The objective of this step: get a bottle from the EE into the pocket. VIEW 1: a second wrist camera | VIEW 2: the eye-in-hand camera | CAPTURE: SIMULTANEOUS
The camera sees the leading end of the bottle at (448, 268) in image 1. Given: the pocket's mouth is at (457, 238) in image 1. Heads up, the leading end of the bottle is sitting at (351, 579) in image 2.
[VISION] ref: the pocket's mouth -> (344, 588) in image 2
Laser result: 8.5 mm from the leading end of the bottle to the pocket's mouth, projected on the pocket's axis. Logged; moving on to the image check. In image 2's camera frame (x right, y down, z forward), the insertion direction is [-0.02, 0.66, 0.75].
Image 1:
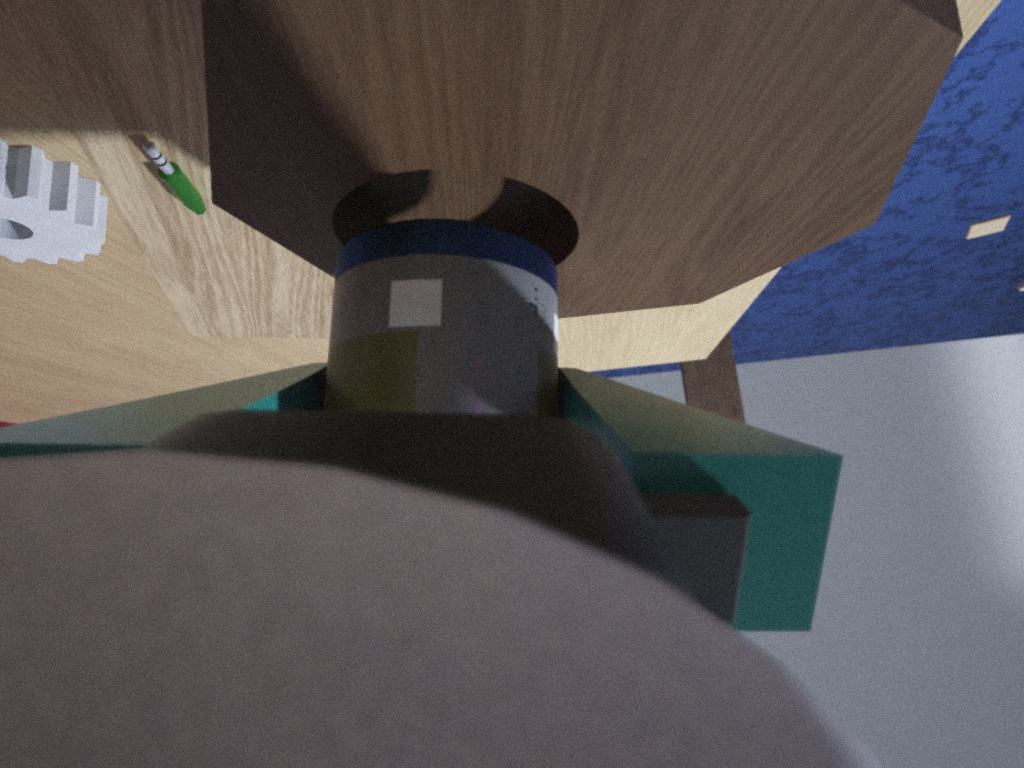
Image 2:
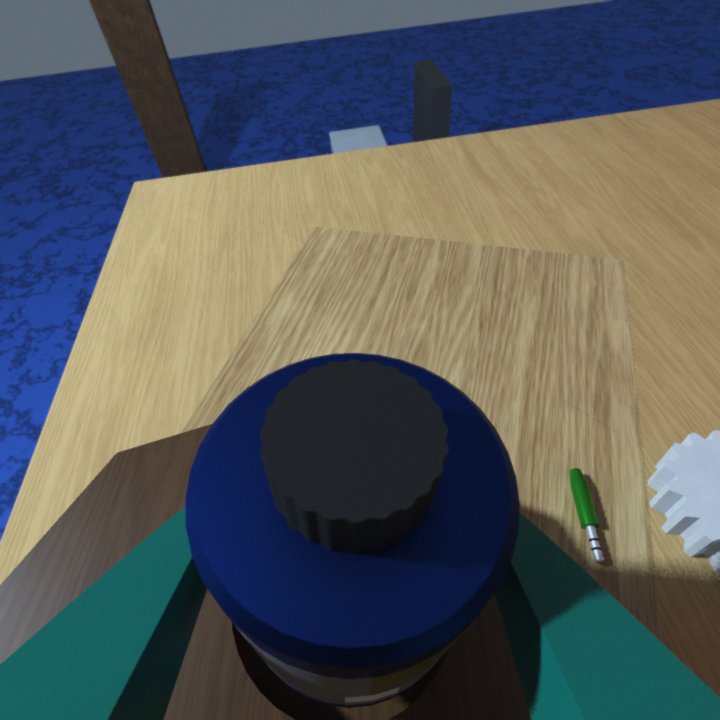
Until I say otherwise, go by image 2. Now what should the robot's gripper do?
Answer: It's lined up and straight, so slide it straight in.

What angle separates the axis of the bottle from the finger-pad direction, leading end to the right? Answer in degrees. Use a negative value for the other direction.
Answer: 0

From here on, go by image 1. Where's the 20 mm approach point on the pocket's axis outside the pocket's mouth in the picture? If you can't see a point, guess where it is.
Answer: (455, 309)

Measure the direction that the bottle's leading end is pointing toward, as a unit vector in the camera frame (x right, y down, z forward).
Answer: [0.01, -0.97, 0.22]

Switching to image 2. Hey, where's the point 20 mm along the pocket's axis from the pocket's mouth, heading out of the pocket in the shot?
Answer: (343, 565)

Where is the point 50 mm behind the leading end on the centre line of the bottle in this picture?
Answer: (353, 502)

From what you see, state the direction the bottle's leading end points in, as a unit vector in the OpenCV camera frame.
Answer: [-0.02, 0.66, 0.75]

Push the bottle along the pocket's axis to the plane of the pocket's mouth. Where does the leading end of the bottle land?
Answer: (351, 588)

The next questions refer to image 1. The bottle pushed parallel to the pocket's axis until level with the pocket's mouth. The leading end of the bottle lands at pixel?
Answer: (449, 238)
